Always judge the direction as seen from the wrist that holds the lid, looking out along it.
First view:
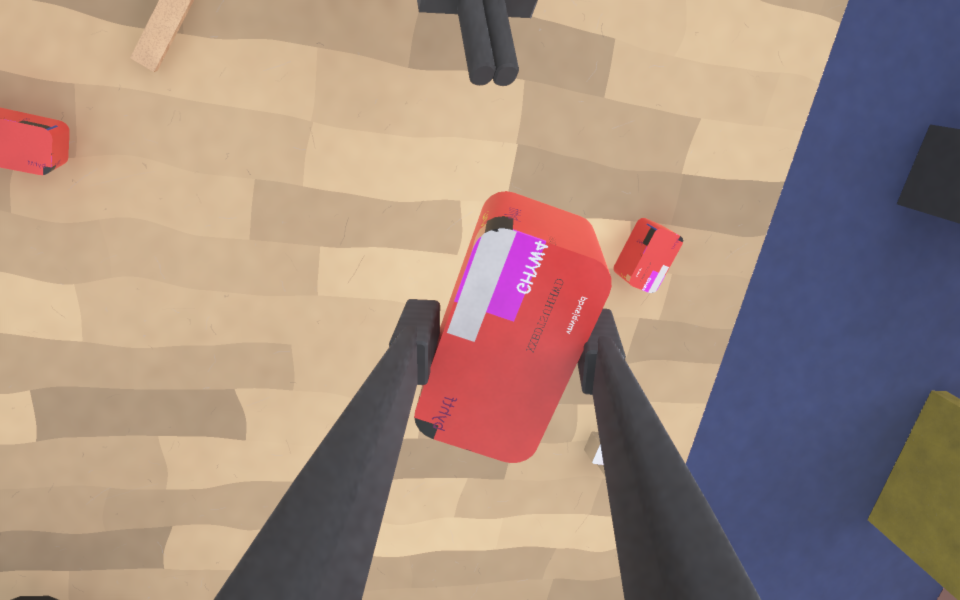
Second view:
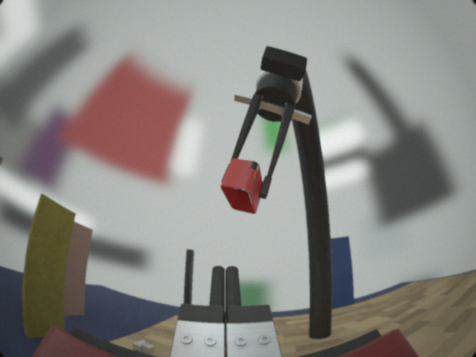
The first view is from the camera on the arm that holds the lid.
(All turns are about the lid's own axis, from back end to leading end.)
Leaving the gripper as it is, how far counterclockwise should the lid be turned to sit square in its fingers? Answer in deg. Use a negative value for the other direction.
17.3
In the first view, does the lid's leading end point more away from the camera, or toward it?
away
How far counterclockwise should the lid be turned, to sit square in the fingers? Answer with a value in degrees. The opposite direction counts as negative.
17.3
